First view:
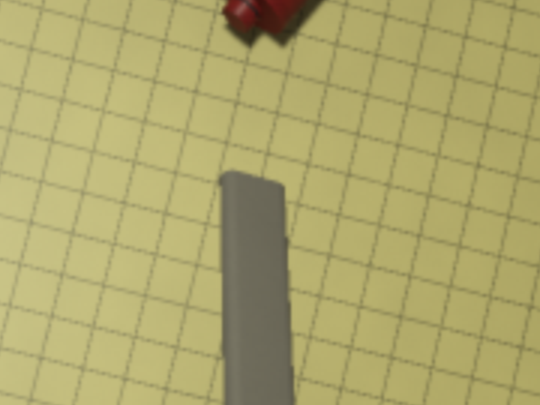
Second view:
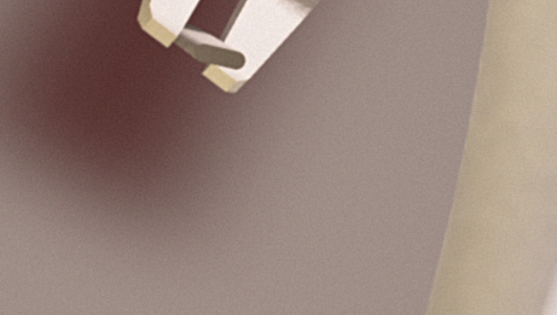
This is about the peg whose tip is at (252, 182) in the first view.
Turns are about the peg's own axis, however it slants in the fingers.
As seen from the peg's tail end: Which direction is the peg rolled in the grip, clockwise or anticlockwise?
Clockwise

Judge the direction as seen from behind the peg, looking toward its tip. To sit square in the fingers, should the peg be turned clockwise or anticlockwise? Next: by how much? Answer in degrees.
Anticlockwise, 24°

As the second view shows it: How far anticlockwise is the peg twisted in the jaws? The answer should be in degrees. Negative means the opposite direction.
+24

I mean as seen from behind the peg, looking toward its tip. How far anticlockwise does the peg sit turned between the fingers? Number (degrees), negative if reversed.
-24

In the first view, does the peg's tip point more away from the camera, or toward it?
Away
